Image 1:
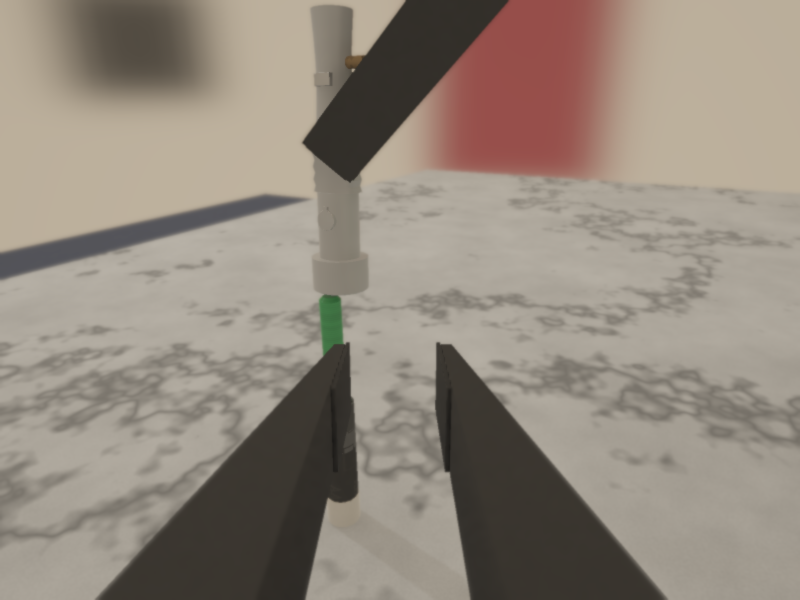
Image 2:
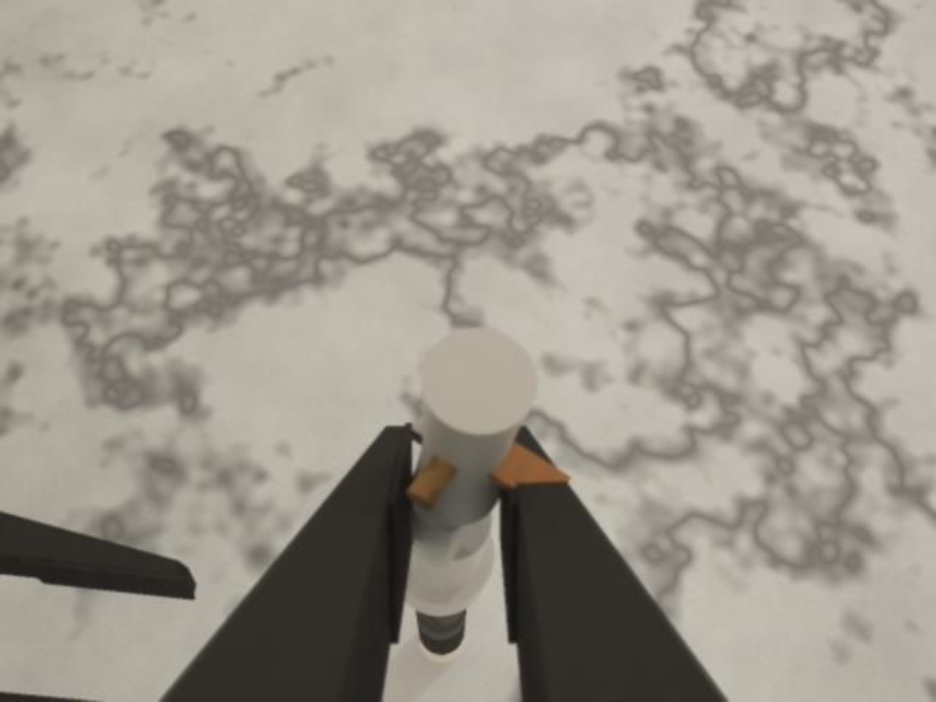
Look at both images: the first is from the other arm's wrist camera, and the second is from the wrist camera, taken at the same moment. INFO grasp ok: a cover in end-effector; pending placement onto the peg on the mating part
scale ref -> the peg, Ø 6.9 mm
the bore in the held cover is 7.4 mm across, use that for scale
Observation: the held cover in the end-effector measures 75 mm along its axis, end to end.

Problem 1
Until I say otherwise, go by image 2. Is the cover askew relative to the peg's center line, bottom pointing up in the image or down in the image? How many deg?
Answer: up, 1.1°
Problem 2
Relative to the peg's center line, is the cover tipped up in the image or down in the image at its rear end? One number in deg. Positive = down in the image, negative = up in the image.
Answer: 1.1
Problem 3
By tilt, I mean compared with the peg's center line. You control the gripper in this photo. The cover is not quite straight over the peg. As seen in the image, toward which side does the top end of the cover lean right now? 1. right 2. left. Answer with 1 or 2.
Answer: 1
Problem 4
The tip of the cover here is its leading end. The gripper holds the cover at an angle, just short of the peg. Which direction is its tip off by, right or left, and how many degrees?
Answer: Left, 3.3 degrees
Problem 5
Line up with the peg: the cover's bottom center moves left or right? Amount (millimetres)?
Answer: left, 0.1 mm
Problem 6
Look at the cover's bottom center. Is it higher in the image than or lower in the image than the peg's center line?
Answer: lower
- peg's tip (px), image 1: [329, 295]
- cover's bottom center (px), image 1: [341, 287]
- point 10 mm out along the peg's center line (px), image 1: [327, 264]
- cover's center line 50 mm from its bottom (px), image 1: [335, 113]
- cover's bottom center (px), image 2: [439, 566]
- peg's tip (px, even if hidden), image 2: [439, 549]
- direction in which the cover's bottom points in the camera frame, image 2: [-0.08, 0.46, 0.89]
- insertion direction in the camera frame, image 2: [-0.02, 0.47, 0.88]
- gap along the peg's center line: 2.5 mm
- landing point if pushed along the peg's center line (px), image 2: [439, 569]
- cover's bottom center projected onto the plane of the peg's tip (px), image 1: [341, 295]
